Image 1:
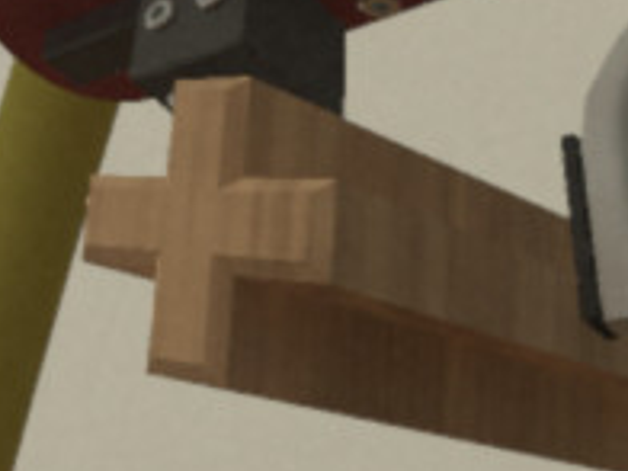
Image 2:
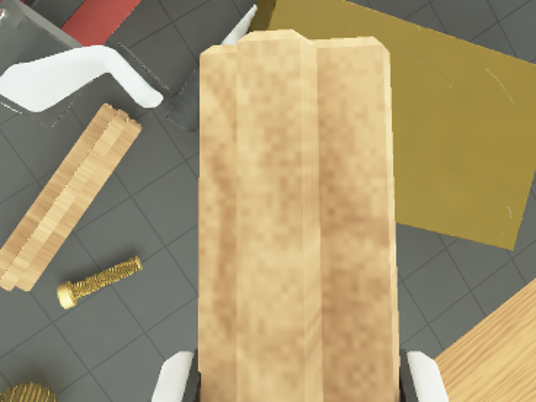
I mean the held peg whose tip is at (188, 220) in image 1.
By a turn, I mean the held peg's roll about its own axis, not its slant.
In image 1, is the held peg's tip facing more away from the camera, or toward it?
toward
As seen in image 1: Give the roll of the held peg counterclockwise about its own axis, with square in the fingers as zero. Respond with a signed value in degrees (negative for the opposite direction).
-15
